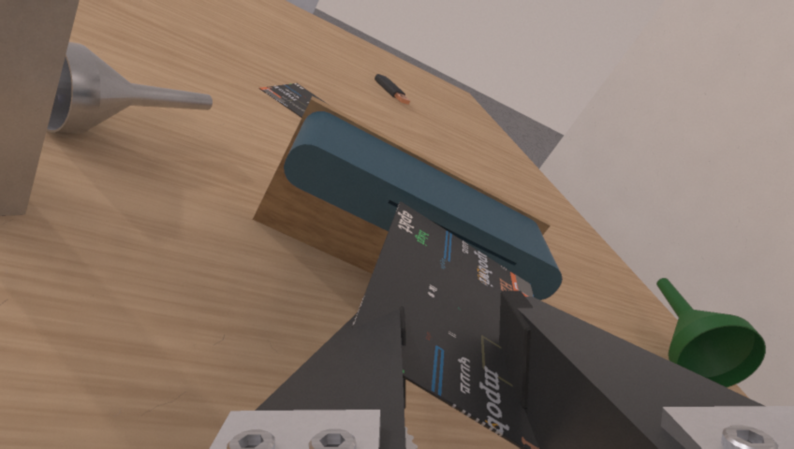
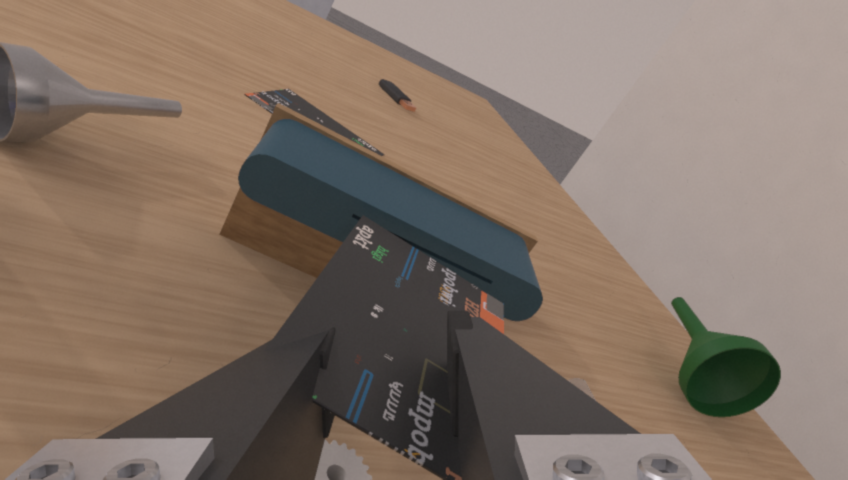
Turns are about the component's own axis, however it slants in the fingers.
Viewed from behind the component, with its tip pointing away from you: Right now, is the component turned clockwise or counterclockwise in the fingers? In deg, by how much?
32° clockwise
